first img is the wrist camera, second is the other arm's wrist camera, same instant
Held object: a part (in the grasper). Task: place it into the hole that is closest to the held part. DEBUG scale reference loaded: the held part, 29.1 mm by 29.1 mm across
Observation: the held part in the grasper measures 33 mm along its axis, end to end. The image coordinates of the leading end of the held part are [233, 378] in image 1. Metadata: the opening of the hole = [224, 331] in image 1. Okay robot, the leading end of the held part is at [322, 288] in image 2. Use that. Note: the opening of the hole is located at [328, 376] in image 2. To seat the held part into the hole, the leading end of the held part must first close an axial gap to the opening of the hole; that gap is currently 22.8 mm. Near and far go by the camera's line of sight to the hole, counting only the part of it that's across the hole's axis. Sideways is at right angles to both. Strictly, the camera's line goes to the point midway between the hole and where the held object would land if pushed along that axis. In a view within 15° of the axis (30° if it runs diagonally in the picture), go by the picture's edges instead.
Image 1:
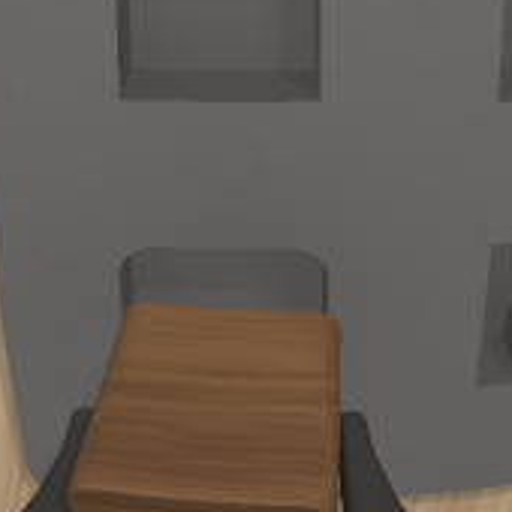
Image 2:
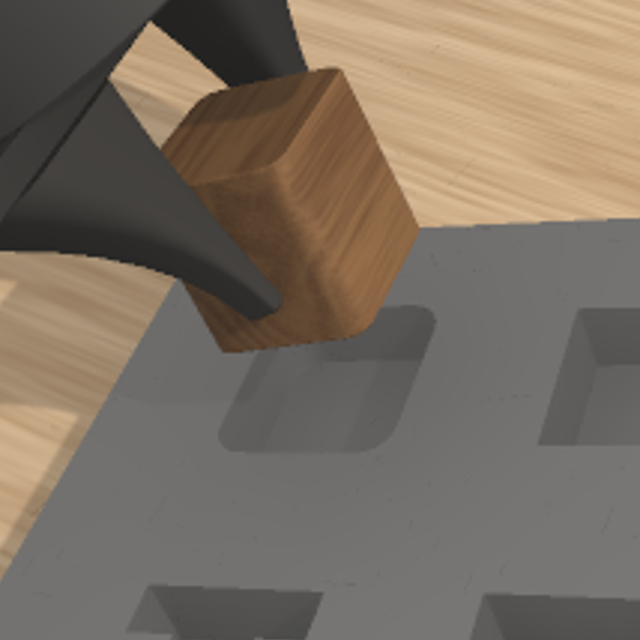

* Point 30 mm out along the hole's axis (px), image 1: [218, 450]
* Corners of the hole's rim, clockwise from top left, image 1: [116, 245], [329, 247], [325, 403], [130, 401]
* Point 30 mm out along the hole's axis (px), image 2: [269, 249]
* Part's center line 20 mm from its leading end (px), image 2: [271, 192]
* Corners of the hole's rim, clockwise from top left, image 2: [278, 309], [444, 304], [386, 453], [207, 452]
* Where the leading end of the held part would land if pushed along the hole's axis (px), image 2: [366, 384]
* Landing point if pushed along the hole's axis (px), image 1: [236, 293]
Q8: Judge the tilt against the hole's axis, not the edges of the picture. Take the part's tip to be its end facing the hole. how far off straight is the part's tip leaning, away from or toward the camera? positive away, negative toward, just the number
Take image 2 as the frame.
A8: -8°
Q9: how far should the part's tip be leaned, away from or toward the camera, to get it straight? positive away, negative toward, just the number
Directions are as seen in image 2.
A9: +8°
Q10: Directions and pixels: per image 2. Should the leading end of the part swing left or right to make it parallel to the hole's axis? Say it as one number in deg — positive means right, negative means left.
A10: -3
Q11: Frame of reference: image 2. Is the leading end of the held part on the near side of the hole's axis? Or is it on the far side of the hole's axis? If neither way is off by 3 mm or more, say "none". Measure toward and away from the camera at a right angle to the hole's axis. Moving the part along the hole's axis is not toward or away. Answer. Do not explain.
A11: Near side
